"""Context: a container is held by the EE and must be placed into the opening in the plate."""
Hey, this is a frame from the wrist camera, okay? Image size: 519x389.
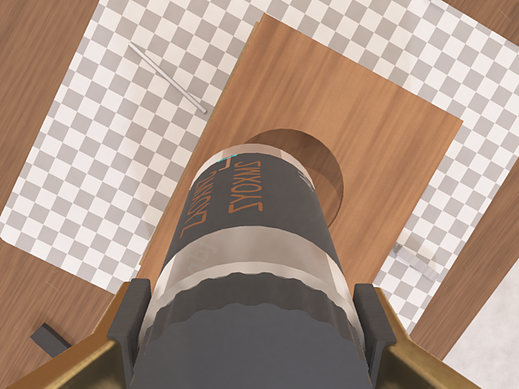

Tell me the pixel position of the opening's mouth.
(283, 190)
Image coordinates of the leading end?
(252, 203)
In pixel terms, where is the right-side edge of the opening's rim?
(343, 189)
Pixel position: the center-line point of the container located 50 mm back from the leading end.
(252, 257)
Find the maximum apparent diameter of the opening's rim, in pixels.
122 px
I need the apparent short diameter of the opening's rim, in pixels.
119 px
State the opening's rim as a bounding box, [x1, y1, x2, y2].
[222, 128, 343, 249]
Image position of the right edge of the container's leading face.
(311, 203)
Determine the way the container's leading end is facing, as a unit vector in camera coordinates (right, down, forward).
[-0.01, -0.40, 0.92]
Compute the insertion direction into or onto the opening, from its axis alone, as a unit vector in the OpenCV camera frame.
[-0.03, -0.15, 0.99]
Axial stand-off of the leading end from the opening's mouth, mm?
Hard to tell when looking along the axis: about 4 to 28 mm. A look from the side would help.
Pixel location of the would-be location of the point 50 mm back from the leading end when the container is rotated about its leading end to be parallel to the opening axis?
(255, 225)
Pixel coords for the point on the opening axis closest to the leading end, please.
(286, 194)
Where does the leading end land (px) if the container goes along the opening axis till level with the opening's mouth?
(252, 198)
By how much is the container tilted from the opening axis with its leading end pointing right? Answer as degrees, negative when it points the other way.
1.2
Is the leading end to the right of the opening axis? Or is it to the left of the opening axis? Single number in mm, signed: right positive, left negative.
-16.4
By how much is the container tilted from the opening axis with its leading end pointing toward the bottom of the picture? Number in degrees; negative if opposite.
-15.1
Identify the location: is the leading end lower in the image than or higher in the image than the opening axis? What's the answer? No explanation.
Lower
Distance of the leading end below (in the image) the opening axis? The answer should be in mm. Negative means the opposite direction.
4.4
